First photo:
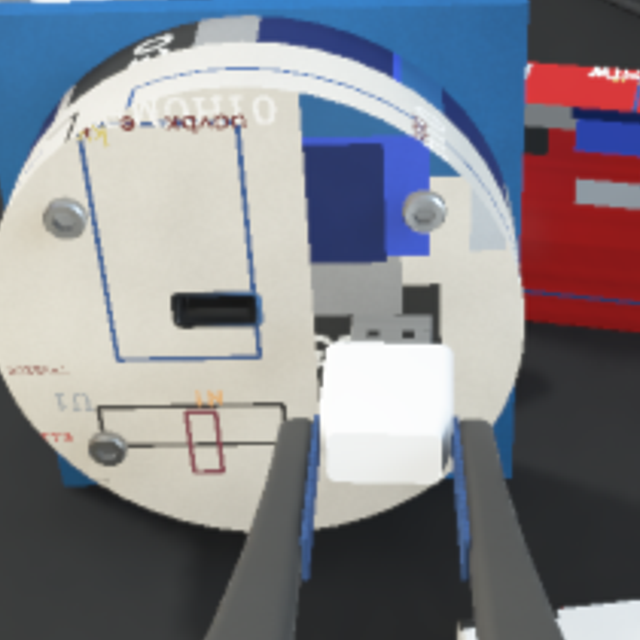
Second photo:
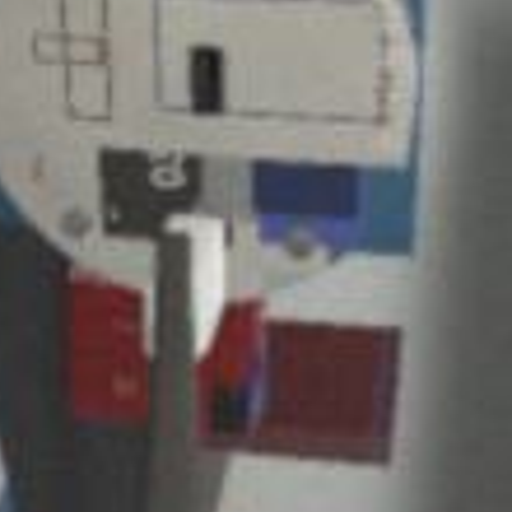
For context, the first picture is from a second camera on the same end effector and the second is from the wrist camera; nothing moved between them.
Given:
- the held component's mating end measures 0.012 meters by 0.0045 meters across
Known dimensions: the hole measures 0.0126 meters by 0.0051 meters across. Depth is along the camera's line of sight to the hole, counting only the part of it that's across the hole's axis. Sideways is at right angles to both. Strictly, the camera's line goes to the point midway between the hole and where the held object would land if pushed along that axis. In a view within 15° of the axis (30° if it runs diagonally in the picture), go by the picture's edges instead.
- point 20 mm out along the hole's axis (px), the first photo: (204, 386)
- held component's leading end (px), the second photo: (207, 229)
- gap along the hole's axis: 6.5 mm
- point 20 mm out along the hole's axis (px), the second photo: (182, 126)
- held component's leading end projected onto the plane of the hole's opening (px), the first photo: (391, 302)
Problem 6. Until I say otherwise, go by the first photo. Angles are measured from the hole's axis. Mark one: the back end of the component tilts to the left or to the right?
left
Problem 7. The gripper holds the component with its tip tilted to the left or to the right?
The tip is tilted to the right.
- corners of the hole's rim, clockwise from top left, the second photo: (192, 48), (220, 50), (221, 113), (194, 111)
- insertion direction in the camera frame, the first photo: [0.00, -0.62, 0.78]
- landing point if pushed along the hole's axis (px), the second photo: (214, 212)
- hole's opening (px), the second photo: (207, 81)
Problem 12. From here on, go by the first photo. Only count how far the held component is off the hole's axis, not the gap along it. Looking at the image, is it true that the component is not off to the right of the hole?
No
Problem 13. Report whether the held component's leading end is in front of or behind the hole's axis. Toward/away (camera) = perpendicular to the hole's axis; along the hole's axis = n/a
in front
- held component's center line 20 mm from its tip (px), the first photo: (387, 401)
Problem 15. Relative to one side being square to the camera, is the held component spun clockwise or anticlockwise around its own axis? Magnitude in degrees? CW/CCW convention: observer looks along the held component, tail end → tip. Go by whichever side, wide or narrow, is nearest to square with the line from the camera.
2° anticlockwise
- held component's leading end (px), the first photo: (391, 326)
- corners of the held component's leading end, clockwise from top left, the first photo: (352, 312), (431, 314), (430, 339), (352, 337)
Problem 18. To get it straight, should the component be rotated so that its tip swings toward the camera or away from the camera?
Toward the camera
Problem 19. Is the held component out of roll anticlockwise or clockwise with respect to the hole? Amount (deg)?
2° clockwise
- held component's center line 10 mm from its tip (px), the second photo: (198, 254)
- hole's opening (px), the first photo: (217, 309)
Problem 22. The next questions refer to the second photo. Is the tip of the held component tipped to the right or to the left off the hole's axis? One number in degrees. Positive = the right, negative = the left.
-1
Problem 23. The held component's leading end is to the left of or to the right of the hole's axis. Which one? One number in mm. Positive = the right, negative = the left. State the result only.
11.8
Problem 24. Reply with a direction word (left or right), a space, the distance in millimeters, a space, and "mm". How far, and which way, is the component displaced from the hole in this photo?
right 11.8 mm
